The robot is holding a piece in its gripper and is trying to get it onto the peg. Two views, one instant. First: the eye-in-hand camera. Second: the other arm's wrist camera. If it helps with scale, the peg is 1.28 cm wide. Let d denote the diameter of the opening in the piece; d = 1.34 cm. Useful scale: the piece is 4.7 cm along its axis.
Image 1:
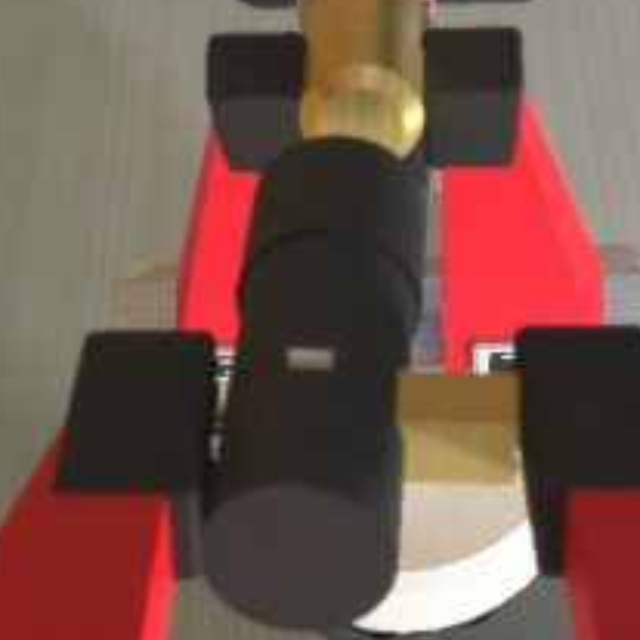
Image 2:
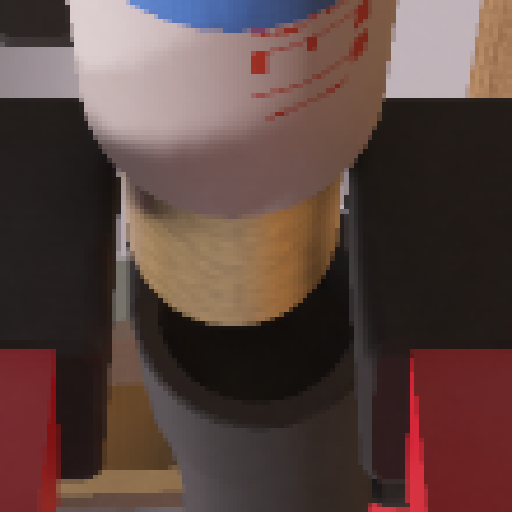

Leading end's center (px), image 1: (340, 206)
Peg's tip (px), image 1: (360, 126)
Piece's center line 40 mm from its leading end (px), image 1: (305, 497)
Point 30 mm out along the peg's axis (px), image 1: (354, 294)
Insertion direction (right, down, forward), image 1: [0.03, -0.47, 0.88]
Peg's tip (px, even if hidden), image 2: (232, 230)
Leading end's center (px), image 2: (258, 301)
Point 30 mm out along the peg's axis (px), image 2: (232, 360)
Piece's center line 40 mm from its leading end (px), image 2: (275, 466)
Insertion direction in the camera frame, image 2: [0.00, -0.48, -0.88]
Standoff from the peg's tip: 15 mm
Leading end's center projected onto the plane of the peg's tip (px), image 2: (260, 229)
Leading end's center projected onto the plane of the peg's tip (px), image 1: (344, 126)
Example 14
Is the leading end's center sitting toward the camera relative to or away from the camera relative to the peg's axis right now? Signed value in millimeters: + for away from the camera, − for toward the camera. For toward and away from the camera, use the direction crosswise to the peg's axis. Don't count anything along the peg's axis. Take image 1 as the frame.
0
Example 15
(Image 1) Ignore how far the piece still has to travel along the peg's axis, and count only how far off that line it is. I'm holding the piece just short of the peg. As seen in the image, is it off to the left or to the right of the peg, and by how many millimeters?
To the left, 2 mm
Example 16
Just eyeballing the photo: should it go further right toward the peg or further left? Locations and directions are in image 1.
It should go further right.
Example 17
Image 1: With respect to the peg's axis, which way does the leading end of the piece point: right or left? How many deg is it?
Right, 2 degrees
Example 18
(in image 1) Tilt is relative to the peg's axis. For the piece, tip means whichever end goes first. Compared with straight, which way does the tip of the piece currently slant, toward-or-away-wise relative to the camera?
Toward the camera
